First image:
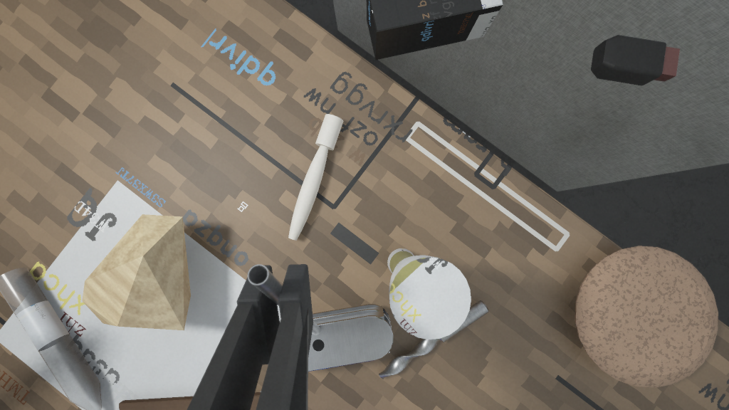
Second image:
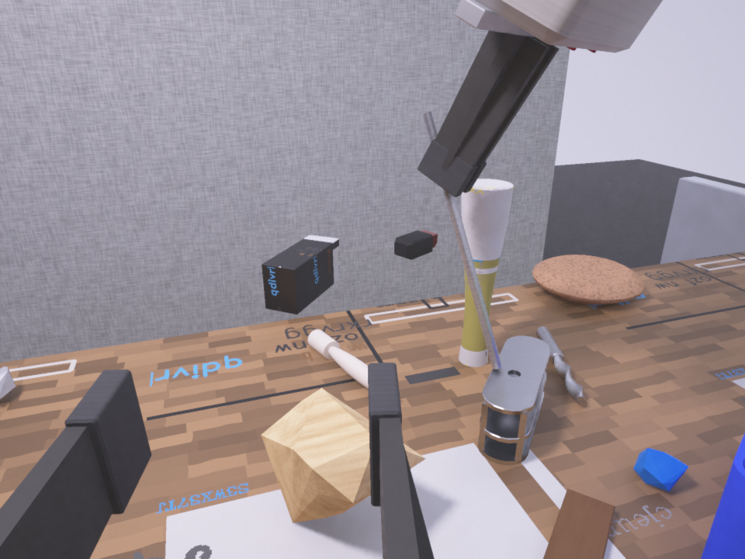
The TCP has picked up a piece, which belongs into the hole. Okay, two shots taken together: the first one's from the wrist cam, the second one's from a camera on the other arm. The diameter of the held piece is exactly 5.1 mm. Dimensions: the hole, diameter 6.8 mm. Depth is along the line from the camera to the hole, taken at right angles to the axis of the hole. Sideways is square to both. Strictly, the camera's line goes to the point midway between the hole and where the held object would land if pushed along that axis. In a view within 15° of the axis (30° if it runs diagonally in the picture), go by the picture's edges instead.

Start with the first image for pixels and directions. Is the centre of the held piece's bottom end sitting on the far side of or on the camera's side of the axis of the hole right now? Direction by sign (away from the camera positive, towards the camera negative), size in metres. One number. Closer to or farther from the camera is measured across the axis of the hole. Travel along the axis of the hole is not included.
-0.0075

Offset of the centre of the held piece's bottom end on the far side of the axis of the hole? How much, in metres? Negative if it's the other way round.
-0.0075

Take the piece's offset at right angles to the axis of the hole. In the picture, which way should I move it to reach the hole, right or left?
right

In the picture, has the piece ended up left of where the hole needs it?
Yes

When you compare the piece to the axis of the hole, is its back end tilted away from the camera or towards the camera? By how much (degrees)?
towards, 20.4°

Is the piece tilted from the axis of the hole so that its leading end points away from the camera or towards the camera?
away
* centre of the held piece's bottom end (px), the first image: (316, 330)
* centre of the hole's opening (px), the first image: (318, 345)
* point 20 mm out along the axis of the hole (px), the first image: (313, 358)
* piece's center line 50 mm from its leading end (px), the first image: (304, 319)
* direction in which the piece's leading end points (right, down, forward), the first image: [-0.01, 0.41, 0.91]
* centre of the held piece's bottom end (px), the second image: (497, 367)
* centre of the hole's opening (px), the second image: (514, 373)
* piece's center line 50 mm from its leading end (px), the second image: (472, 276)
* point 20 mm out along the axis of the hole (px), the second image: (518, 339)
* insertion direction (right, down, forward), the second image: [0.00, 0.92, 0.39]
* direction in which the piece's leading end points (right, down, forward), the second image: [0.29, 0.94, 0.15]
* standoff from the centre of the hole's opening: 0.0013 m
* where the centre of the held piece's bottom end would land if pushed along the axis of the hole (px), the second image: (497, 369)
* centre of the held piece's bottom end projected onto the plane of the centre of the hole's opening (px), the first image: (316, 329)
